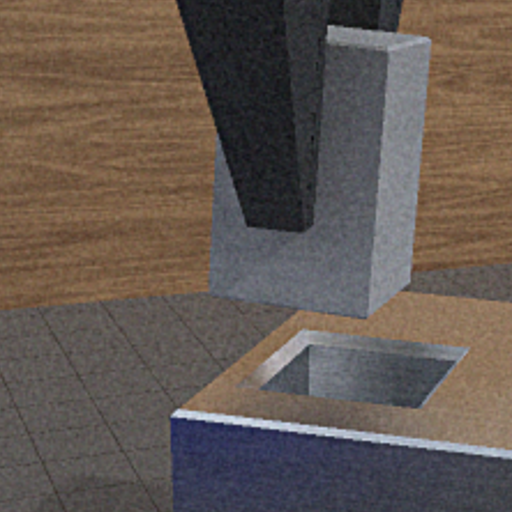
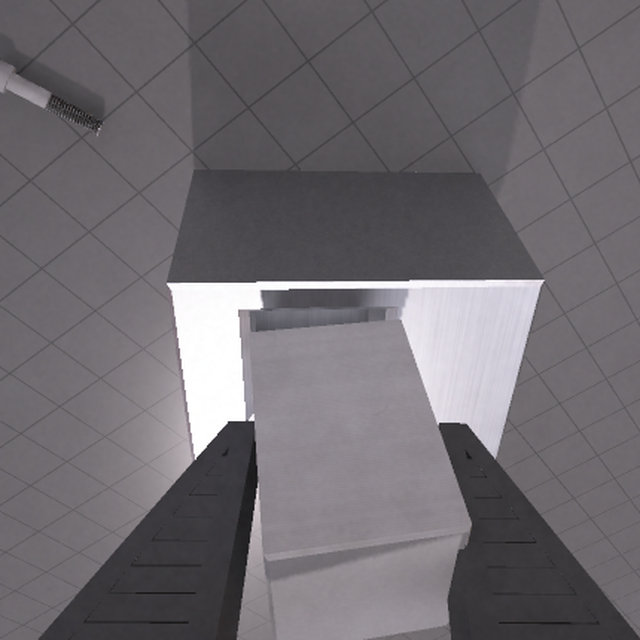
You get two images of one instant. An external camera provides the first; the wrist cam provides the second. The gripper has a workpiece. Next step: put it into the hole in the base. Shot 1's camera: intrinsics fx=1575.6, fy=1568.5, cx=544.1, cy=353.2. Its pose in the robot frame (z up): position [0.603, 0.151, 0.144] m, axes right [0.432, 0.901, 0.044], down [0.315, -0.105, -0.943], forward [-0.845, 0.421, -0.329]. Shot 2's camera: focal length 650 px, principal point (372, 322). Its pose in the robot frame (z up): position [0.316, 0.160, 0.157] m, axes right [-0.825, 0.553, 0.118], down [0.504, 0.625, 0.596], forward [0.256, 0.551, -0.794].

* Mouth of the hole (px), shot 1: (357, 366)
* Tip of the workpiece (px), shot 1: (312, 291)
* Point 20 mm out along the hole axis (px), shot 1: (358, 253)
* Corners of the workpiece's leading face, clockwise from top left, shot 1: (212, 296), (266, 265), (405, 285), (364, 319)
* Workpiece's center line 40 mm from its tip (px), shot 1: (329, 51)
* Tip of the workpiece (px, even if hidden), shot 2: (326, 378)
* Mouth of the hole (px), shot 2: (318, 368)
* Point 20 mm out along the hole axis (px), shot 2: (323, 438)
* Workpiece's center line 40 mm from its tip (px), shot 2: (363, 575)
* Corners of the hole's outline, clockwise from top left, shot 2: (249, 317), (387, 314), (377, 412), (254, 417)
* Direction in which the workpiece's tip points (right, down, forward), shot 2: [-0.18, -0.63, 0.75]
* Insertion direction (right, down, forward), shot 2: [-0.12, -0.60, 0.79]
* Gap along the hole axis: 12 mm
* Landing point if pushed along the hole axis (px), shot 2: (322, 337)
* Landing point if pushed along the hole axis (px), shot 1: (313, 360)

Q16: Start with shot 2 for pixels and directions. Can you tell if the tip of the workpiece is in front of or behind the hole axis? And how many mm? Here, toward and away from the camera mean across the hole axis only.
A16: In front, 8 mm

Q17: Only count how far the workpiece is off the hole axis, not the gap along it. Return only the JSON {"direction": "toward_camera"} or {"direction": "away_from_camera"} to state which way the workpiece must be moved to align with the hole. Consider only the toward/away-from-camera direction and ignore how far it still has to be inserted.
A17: {"direction": "away_from_camera"}

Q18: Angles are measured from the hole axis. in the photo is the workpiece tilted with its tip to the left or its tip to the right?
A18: left

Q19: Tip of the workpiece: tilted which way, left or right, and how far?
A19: 4° to the left

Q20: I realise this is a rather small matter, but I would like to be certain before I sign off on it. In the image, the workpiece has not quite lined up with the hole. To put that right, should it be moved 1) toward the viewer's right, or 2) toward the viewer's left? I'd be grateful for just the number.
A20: 2

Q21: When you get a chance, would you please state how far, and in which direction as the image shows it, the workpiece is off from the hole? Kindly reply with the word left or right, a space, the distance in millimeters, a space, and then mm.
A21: right 1 mm

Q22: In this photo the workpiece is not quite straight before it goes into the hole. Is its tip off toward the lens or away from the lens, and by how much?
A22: Toward the lens, 3°

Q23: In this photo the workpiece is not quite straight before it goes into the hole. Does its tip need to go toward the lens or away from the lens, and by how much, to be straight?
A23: Away from the lens, 3°

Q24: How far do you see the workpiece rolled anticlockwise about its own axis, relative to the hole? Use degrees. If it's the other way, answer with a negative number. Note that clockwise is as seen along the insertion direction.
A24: +2

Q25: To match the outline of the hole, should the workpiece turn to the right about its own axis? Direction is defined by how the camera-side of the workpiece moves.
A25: Yes
